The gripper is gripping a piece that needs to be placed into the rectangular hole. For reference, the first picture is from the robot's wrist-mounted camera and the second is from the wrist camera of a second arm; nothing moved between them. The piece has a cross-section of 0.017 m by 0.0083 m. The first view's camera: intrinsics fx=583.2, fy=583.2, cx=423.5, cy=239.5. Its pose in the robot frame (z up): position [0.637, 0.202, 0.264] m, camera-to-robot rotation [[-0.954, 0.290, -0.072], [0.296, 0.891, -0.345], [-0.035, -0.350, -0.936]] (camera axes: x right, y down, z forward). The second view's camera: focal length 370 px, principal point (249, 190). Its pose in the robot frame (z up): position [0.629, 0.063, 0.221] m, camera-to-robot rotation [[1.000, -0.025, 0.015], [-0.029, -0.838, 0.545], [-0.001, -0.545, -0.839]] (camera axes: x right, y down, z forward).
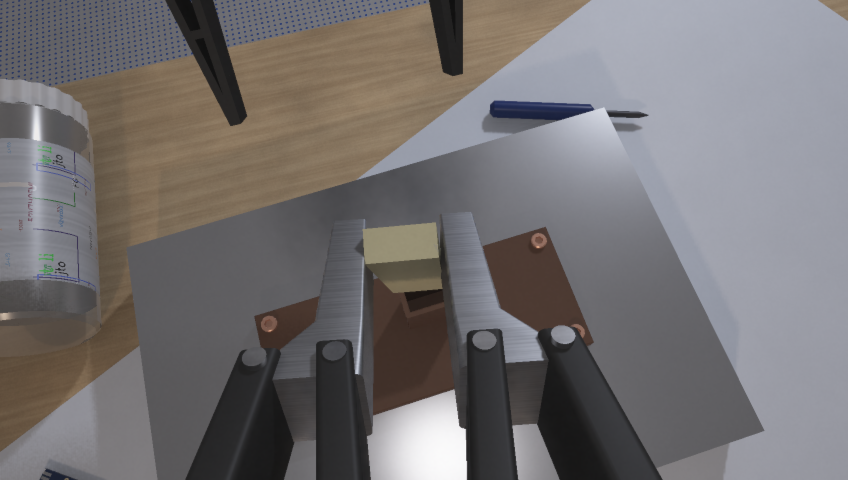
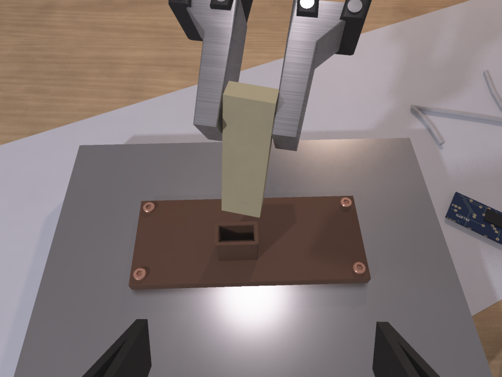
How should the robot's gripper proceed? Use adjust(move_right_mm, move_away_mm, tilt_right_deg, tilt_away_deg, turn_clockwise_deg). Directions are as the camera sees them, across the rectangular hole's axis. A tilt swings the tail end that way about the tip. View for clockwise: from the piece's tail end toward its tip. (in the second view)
adjust(-3.4, -0.4, -4, -8, -13)

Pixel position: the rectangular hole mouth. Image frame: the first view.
(429, 293)

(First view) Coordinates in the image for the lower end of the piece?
(418, 278)

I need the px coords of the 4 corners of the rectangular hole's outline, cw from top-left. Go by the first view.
(403, 289), (448, 276), (455, 297), (410, 311)

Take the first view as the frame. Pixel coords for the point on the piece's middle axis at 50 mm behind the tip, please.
(404, 250)

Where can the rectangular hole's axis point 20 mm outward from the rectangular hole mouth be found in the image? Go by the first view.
(427, 278)

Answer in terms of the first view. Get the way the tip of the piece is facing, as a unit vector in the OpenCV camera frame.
[0.06, 0.20, 0.98]

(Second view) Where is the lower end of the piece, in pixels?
(242, 206)

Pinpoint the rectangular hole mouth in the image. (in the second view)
(236, 233)

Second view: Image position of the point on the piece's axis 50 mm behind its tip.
(249, 115)

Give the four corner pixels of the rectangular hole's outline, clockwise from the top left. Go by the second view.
(219, 225), (253, 224), (254, 240), (218, 241)

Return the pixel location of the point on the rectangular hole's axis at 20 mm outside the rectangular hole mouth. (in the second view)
(235, 213)

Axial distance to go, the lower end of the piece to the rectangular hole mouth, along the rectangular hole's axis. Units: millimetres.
24.7 mm

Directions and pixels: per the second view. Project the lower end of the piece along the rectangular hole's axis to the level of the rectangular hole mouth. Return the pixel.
(243, 231)

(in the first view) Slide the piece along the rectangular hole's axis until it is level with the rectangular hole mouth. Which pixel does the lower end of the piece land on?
(421, 297)

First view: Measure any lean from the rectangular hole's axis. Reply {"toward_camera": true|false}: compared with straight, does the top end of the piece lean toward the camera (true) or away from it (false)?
{"toward_camera": true}
